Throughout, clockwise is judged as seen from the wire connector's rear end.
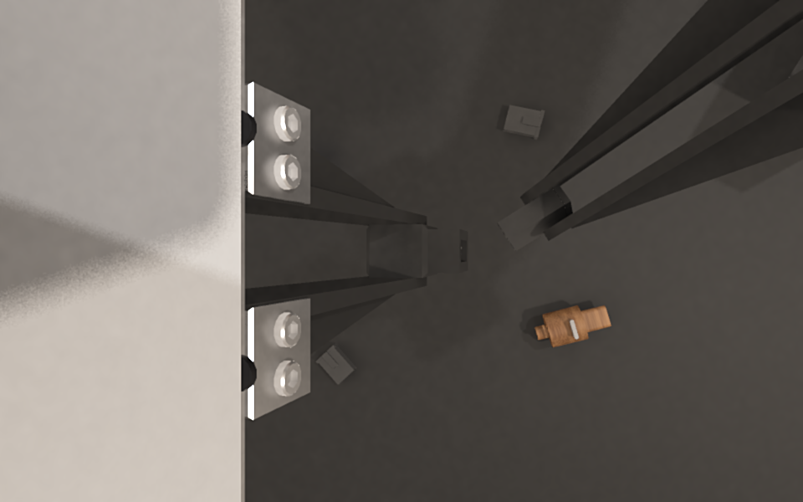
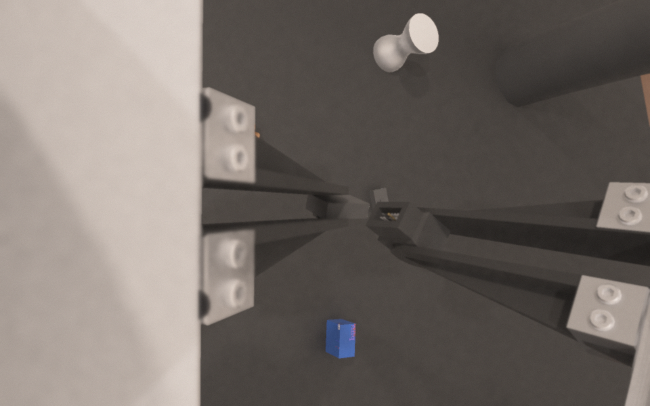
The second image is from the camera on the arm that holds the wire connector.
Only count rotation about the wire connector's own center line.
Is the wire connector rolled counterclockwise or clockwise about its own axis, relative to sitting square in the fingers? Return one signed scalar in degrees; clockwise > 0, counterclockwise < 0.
15
